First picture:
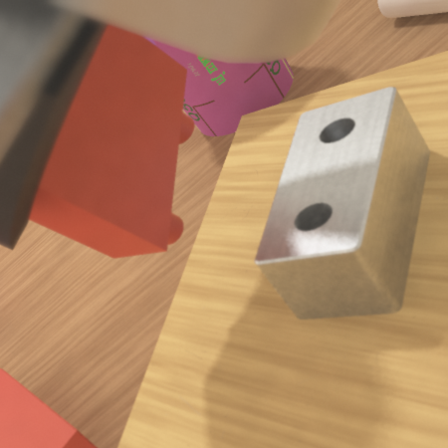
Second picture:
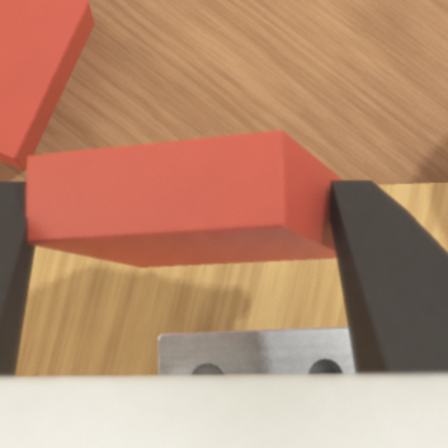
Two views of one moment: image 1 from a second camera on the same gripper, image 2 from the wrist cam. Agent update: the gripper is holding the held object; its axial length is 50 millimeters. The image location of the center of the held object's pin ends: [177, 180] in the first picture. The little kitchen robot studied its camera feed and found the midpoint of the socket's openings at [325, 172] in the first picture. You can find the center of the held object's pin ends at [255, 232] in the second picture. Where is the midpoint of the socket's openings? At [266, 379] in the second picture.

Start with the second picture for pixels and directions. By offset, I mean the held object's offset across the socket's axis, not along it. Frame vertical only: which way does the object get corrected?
Toward the bottom
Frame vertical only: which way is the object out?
Toward the top
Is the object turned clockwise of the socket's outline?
Yes.
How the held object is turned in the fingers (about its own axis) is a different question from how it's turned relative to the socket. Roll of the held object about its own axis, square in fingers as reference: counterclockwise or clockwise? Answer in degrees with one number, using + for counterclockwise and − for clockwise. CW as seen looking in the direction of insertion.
0.2
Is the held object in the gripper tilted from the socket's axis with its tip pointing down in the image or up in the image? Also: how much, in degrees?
0.8 degrees up
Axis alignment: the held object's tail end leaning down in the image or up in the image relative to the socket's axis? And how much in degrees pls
0.8 degrees down
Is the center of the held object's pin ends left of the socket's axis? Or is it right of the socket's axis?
left
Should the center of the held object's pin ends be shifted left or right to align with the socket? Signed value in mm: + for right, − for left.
2.3
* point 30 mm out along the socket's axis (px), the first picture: [246, 49]
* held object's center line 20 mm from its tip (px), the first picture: [115, 143]
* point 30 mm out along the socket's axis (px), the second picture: [283, 381]
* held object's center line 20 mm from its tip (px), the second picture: [219, 218]
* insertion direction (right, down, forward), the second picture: [-0.01, 0.19, 0.98]
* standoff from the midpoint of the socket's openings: 7.7 mm
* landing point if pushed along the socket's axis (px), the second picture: [252, 238]
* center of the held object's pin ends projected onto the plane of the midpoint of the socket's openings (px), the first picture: [196, 205]
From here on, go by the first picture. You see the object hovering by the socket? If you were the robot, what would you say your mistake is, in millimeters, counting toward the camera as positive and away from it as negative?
-14.4 mm
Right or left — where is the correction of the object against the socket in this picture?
Right
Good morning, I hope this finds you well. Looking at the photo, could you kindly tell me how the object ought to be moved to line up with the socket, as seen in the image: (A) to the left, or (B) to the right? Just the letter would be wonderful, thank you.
B
